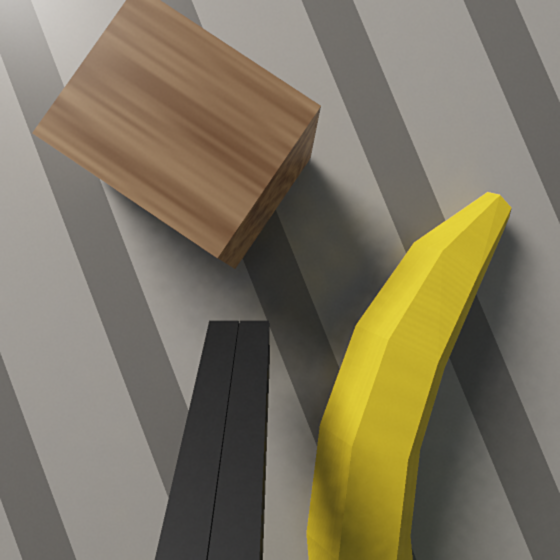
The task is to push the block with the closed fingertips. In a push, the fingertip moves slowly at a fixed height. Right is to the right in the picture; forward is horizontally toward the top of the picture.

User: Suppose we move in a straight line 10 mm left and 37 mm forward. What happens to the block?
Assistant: It slides along with almost no turn.

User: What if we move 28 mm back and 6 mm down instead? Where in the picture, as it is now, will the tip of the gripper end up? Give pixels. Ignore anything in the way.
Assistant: (242, 445)

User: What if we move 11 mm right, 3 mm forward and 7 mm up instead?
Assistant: (289, 323)
